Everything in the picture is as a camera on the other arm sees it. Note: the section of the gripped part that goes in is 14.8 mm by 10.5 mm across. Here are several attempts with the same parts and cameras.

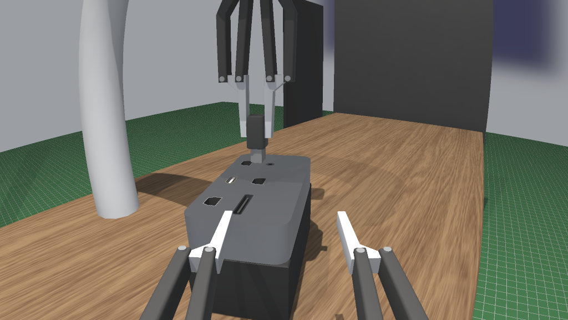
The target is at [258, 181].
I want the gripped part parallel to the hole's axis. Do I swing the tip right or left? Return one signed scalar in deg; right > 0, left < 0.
0
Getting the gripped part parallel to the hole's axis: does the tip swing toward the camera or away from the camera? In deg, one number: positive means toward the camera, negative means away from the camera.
0
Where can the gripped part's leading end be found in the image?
[258, 160]
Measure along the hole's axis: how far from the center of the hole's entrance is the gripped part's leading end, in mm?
19.4 mm

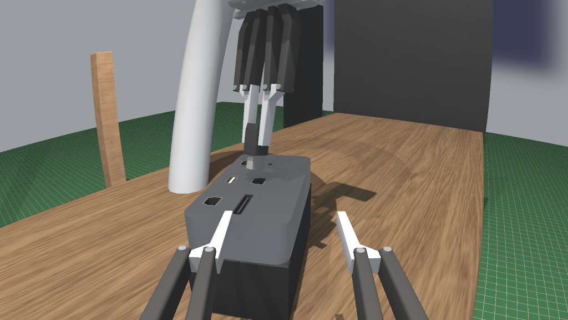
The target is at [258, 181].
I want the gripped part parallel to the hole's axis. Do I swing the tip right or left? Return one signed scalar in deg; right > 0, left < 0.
7
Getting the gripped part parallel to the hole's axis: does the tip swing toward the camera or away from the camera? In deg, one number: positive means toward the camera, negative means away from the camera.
-11
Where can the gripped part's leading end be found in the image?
[254, 168]
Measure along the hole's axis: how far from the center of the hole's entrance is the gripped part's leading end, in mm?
11.0 mm

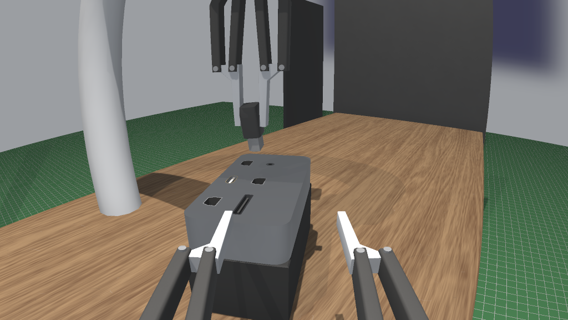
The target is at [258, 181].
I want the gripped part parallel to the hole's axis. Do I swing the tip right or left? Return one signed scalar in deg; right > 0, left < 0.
-8
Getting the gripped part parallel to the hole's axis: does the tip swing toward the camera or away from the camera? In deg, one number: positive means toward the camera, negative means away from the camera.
6
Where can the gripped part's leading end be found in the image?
[256, 148]
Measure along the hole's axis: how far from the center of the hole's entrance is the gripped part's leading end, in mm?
28.9 mm

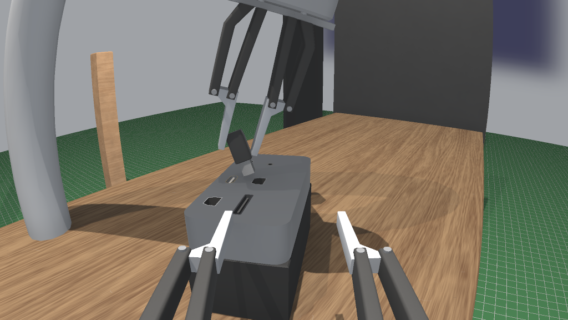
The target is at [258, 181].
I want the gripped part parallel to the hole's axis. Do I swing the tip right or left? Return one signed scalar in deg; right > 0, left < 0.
-19
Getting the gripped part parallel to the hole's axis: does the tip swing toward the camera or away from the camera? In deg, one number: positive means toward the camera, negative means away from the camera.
-9
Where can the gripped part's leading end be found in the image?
[249, 173]
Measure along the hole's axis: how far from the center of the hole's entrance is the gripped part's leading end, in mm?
5.9 mm

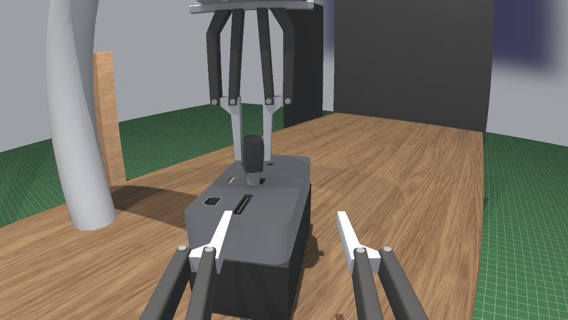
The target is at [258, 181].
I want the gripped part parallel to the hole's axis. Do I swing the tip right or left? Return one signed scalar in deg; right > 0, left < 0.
4
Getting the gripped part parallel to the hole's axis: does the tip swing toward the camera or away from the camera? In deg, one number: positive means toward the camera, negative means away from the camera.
5
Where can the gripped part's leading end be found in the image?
[252, 181]
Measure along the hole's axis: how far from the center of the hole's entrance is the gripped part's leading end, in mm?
2.3 mm

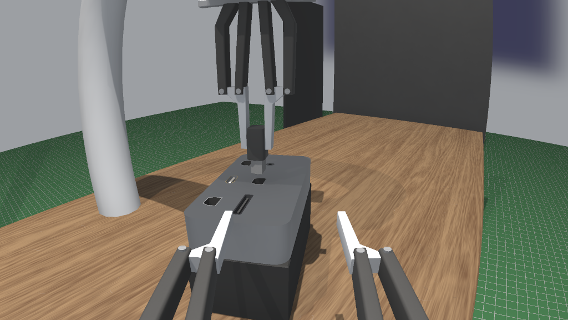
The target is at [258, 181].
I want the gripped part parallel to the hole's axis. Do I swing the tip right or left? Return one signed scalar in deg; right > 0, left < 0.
0
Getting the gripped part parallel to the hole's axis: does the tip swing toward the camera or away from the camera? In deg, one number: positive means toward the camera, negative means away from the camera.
0
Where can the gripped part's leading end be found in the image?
[258, 171]
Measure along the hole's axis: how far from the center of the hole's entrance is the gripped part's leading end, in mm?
9.3 mm

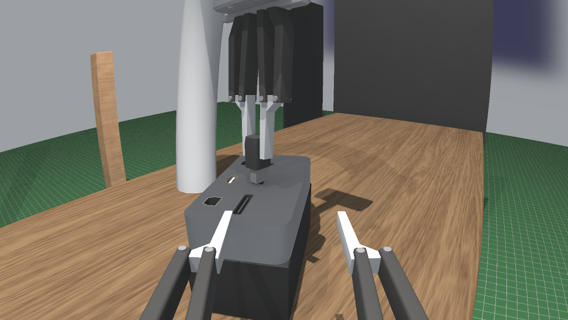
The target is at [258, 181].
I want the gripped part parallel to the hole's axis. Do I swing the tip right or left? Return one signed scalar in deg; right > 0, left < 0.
0
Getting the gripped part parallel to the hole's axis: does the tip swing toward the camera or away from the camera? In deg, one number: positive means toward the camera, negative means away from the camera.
0
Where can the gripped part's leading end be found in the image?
[258, 180]
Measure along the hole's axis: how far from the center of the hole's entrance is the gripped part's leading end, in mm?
2.4 mm
